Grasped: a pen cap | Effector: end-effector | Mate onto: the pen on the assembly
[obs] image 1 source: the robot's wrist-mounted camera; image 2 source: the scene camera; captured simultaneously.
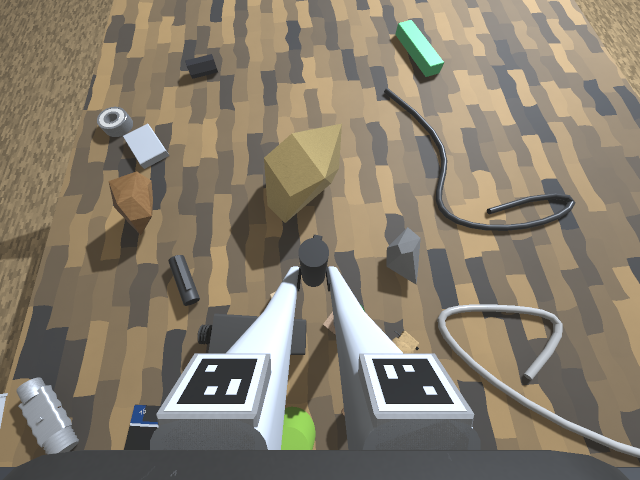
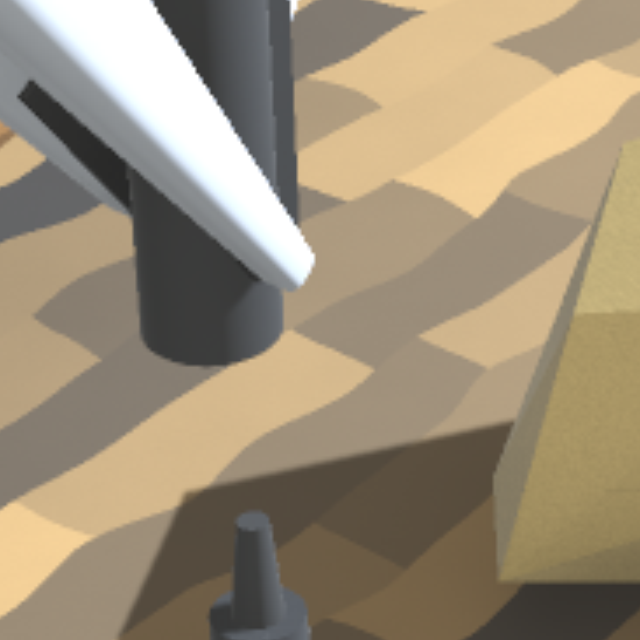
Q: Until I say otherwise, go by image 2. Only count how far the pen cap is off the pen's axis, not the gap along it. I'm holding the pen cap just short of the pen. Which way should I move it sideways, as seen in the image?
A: Right.
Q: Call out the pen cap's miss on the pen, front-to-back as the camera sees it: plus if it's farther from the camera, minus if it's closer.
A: +34 mm
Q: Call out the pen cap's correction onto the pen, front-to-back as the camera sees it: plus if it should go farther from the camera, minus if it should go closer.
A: -34 mm
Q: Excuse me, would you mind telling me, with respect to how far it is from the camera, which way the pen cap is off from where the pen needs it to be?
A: Too far from the camera
